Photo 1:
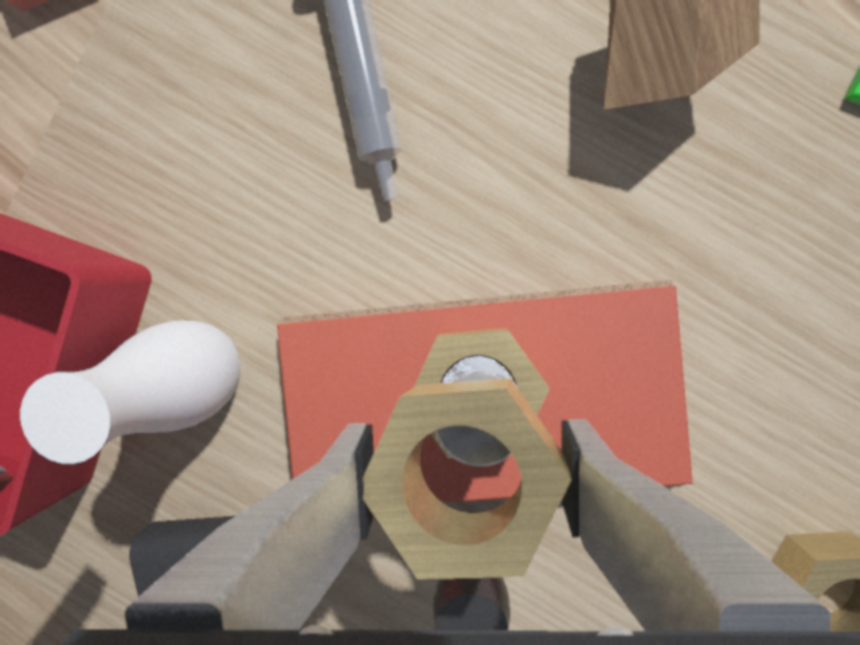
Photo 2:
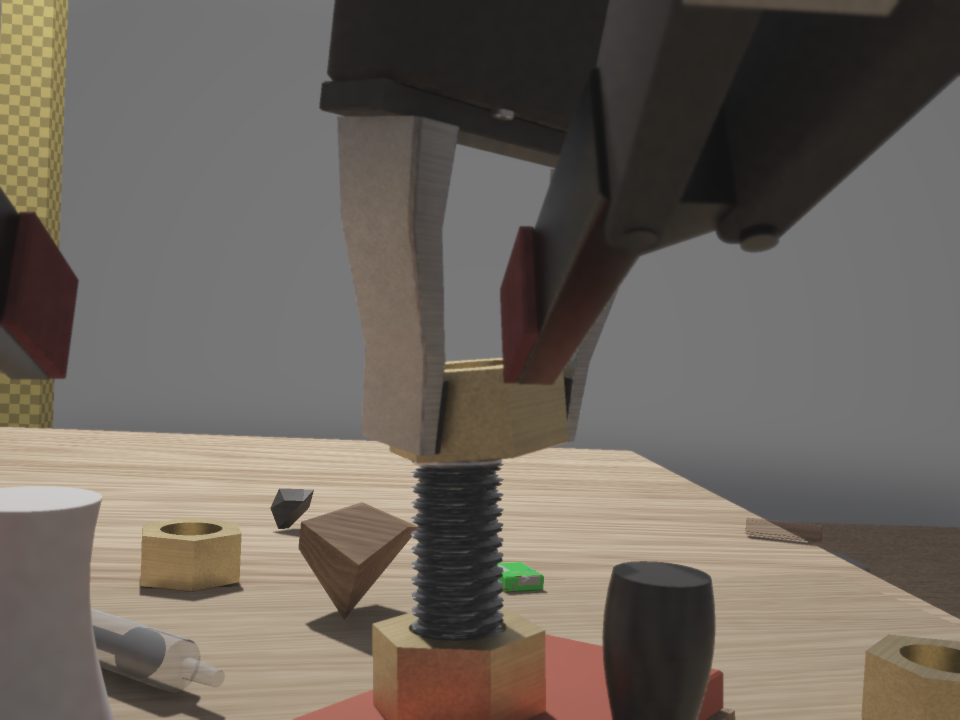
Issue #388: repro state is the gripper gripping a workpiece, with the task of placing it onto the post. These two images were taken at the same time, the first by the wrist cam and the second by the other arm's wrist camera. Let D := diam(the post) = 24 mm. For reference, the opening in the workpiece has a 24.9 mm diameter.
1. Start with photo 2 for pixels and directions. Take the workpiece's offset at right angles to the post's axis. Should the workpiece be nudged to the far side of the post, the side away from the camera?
Yes
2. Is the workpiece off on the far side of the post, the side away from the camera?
No
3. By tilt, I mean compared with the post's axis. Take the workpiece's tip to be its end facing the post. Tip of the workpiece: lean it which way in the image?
Left
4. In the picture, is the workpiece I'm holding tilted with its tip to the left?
No
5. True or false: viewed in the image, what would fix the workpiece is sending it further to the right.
False
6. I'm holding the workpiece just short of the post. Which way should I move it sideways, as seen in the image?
Left.
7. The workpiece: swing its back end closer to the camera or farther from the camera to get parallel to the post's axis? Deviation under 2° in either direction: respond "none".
Farther
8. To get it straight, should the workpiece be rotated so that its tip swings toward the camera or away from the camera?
Toward the camera
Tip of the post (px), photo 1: (480, 419)
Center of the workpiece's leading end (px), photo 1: (471, 461)
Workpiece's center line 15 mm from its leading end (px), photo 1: (464, 478)
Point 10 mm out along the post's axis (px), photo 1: (481, 427)
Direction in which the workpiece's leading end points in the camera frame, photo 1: [0.17, -0.03, 0.99]
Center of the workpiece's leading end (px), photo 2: (477, 447)
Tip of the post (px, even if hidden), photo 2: (457, 456)
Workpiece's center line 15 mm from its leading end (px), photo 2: (472, 386)
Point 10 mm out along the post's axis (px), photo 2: (456, 416)
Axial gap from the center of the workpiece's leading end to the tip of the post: 2.8 mm
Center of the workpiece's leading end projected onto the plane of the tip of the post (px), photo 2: (477, 459)
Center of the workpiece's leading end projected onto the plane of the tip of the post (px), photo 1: (471, 458)
